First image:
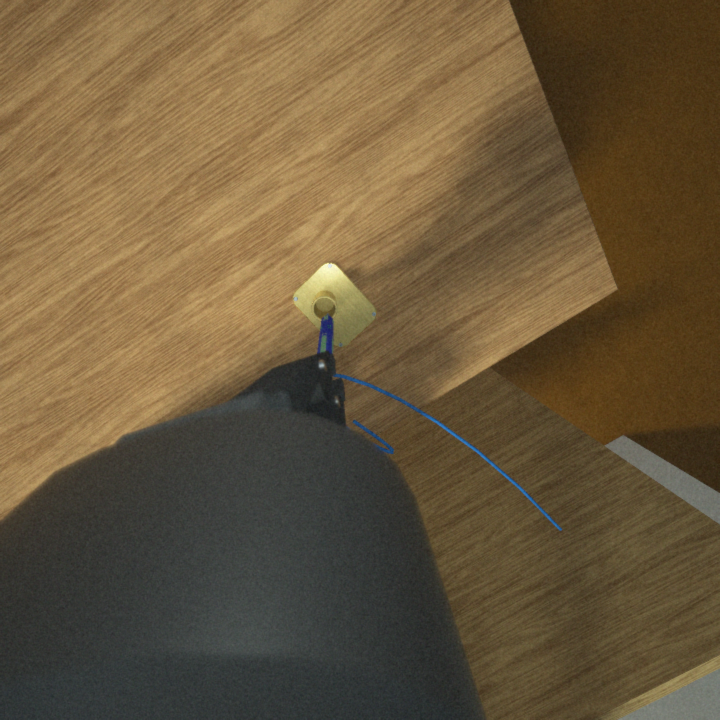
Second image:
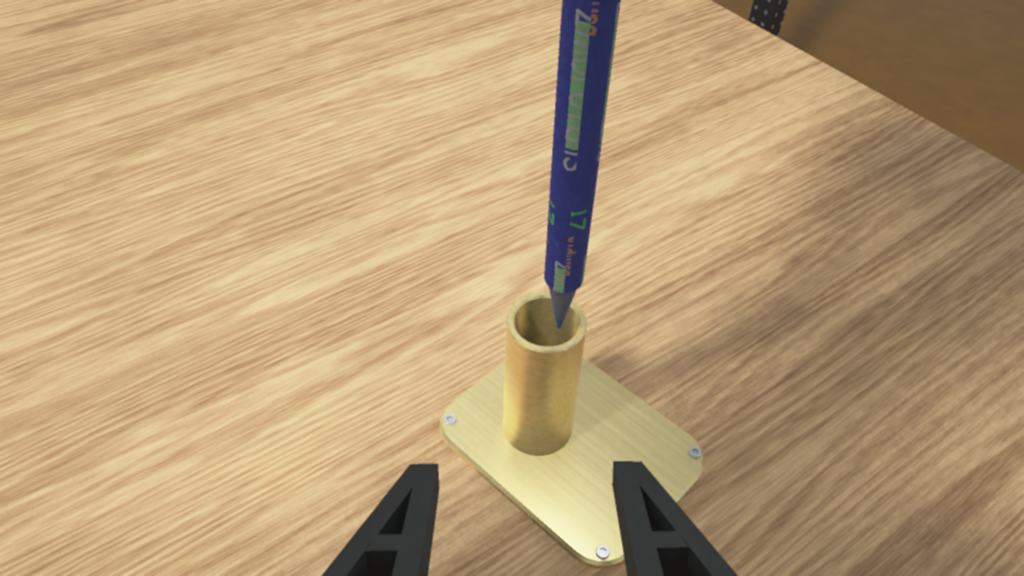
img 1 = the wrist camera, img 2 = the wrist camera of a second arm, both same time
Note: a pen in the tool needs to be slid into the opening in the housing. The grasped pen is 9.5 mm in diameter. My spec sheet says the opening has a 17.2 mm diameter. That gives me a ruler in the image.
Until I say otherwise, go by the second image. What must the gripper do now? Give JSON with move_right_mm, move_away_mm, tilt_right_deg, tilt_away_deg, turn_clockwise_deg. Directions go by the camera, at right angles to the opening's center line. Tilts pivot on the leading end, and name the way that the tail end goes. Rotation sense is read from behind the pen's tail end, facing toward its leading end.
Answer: {"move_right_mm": -3.4, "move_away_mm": 3.2, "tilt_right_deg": 0, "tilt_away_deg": 7, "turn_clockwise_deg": 0}
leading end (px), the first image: [328, 313]
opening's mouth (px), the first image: [324, 309]
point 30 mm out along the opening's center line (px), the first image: [324, 314]
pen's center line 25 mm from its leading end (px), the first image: [327, 323]
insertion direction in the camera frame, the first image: [-0.09, -0.28, 0.96]
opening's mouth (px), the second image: [546, 320]
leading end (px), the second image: [558, 327]
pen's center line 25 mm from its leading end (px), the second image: [564, 268]
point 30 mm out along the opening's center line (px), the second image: [553, 236]
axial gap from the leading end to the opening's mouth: 1 mm
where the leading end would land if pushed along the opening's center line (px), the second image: [558, 330]
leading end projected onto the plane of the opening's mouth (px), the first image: [328, 313]

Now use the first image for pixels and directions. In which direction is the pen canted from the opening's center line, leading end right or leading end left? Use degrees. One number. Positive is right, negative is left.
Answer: +1
